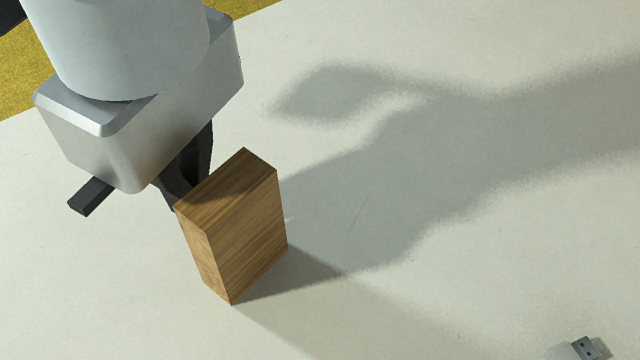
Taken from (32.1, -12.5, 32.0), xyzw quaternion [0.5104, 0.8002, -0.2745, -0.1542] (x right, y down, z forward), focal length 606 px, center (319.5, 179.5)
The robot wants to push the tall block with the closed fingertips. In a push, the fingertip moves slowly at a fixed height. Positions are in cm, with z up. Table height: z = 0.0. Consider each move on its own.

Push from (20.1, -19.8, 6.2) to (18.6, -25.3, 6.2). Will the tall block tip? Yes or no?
Yes

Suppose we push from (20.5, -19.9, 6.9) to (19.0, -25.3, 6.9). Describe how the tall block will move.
It starts to tip over.

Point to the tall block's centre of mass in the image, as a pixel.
(237, 230)
